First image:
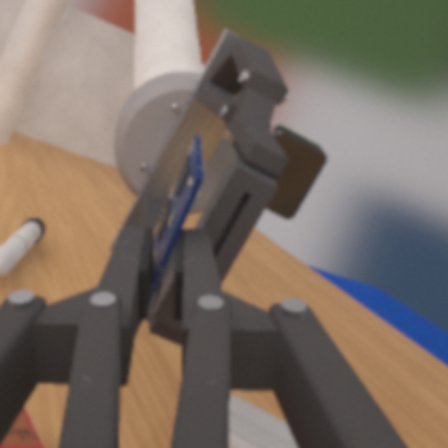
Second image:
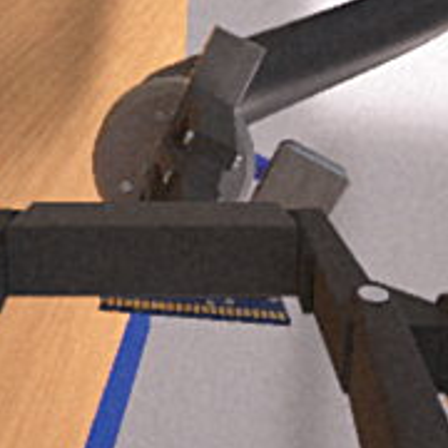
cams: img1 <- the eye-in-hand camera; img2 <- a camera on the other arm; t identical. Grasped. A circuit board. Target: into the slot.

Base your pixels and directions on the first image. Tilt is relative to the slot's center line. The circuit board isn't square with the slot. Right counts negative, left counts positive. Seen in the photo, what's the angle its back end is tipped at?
-5.9°
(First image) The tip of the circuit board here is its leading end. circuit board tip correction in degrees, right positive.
5.9
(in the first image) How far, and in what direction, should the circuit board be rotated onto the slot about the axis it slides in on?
5.6 degrees clockwise
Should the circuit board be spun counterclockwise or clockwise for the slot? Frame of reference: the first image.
Clockwise
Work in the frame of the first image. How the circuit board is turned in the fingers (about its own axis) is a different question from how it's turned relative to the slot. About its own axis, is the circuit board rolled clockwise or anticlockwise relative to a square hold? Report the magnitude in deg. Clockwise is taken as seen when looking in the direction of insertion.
clockwise, 20.8°
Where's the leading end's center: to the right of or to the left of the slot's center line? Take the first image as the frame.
left
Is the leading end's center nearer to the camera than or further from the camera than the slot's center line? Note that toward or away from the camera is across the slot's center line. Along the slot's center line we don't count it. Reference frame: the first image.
nearer
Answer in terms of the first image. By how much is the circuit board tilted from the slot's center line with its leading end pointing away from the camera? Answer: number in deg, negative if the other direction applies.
-3.1
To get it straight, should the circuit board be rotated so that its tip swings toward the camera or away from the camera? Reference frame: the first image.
Away from the camera
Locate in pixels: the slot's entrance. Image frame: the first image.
[213, 254]
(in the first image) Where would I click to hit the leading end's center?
[170, 200]
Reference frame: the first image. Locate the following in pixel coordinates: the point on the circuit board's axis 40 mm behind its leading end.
[165, 260]
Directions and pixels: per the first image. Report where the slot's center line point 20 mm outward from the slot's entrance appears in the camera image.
[210, 281]
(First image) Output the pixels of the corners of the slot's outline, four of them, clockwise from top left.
[245, 191], [251, 194], [182, 315], [176, 312]
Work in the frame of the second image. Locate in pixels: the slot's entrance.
[155, 232]
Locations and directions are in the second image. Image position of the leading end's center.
[195, 316]
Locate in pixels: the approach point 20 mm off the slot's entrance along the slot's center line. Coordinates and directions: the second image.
[157, 213]
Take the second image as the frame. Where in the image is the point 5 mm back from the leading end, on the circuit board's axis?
[194, 306]
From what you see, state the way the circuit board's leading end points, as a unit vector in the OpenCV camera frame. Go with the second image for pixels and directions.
[0.03, 0.12, -0.99]
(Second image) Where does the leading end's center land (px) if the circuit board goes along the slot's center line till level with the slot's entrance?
[195, 318]
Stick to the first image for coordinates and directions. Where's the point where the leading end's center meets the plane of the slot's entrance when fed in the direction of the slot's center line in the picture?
[170, 199]
